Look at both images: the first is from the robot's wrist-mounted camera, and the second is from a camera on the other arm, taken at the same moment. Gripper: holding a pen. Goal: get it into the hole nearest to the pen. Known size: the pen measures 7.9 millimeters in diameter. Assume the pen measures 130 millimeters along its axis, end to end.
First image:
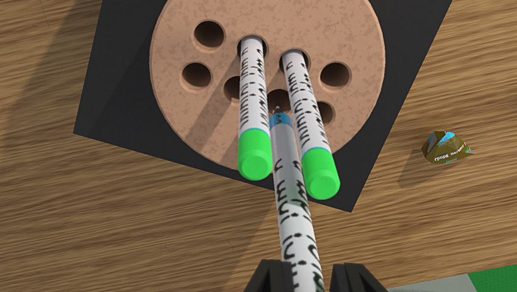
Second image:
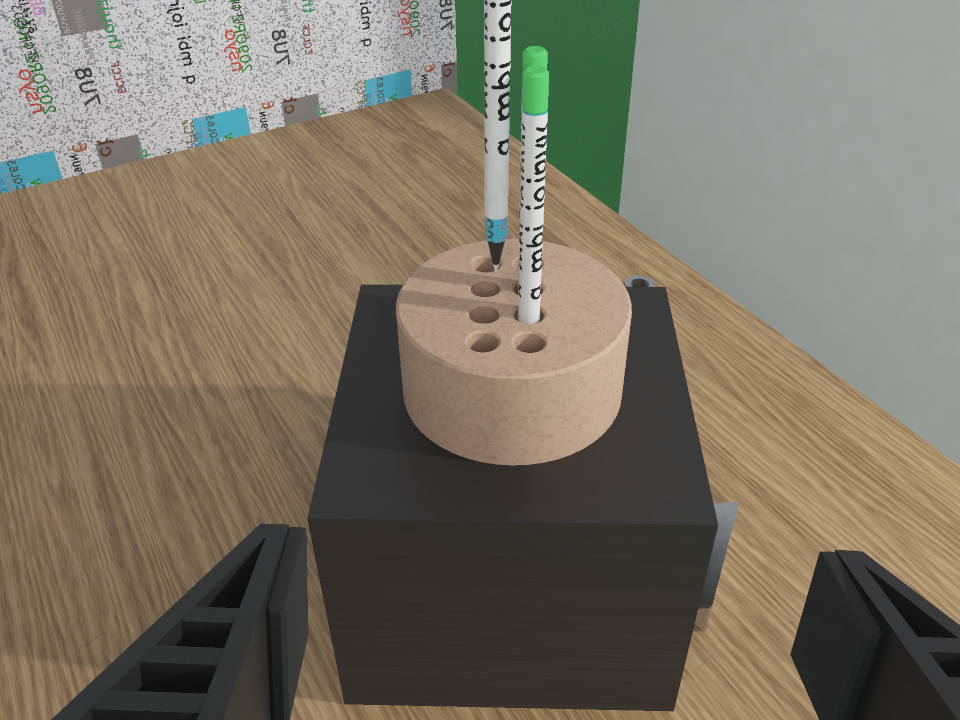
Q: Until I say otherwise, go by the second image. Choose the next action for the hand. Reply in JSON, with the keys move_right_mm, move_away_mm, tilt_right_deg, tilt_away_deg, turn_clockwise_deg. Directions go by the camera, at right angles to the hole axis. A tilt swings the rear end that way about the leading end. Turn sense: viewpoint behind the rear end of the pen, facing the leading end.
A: {"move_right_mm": -4.3, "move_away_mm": -2.9, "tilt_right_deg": 0, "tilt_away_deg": 0, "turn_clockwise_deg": 0}
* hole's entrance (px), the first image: (279, 103)
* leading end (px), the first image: (277, 107)
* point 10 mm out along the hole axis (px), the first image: (280, 113)
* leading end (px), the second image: (495, 271)
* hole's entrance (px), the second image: (484, 313)
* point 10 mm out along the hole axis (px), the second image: (483, 290)
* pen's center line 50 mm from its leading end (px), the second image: (496, 142)
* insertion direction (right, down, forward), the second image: [0.01, 0.77, 0.64]
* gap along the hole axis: 16.2 mm
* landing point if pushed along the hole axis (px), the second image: (495, 308)
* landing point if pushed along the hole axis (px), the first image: (275, 90)
